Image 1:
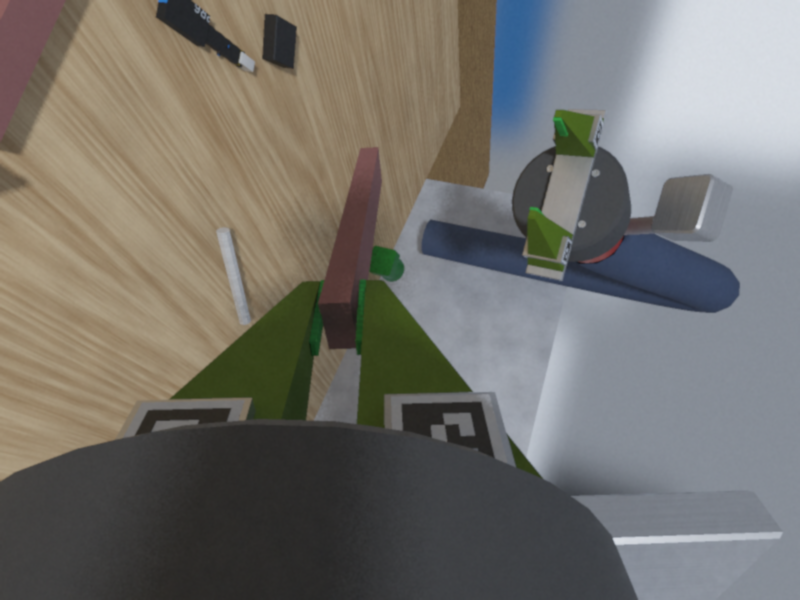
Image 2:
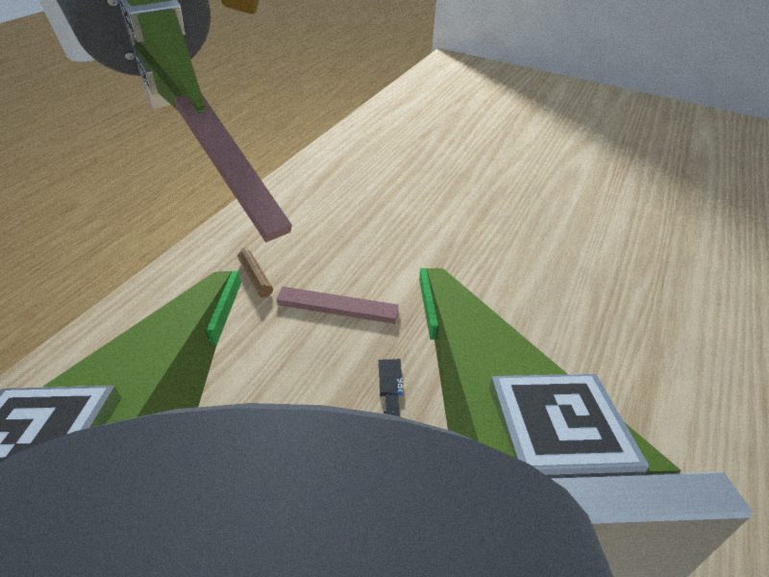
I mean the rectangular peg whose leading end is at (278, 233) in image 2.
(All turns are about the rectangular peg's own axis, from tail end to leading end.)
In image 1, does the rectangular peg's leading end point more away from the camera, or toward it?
Away
